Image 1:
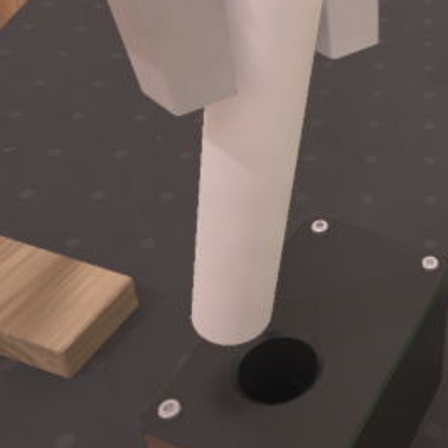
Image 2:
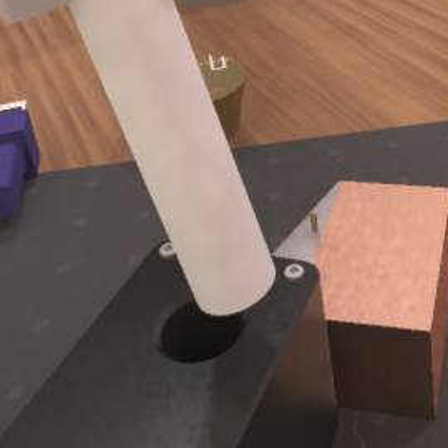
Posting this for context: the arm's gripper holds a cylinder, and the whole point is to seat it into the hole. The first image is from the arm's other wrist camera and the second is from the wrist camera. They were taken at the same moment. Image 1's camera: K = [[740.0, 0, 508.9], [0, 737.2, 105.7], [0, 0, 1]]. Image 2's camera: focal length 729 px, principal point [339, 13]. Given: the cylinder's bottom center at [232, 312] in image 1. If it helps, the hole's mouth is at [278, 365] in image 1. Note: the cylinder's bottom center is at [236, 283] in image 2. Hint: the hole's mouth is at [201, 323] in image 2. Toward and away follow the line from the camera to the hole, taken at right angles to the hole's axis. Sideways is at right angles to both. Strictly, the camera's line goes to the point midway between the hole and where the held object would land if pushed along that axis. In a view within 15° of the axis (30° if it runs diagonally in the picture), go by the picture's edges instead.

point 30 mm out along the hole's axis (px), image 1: [267, 272]
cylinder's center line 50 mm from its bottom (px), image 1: [251, 140]
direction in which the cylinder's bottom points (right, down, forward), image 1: [-0.28, 0.77, 0.57]
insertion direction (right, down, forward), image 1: [-0.10, 0.82, 0.56]
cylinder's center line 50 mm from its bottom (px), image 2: [146, 61]
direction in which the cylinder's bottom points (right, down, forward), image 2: [0.27, 0.90, 0.34]
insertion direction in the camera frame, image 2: [0.09, 0.92, 0.38]
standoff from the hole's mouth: 13 mm
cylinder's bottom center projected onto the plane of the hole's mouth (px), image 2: [245, 333]
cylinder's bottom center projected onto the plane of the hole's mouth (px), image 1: [238, 350]
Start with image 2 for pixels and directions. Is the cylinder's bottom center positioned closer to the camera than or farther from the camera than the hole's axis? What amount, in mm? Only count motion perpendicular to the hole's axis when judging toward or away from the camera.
closer, 6 mm
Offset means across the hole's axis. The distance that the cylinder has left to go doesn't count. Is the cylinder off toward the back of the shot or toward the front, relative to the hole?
Toward the front
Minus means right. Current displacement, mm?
-8 mm
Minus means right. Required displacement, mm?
8 mm
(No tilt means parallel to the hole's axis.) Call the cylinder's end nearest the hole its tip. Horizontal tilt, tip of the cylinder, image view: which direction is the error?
Right
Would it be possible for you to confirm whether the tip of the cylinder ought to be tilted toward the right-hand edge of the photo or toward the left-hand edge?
It ought to be tilted toward the left-hand edge.
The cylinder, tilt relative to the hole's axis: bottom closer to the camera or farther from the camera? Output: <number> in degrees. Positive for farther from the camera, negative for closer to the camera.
-5
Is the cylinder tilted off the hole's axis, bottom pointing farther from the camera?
no
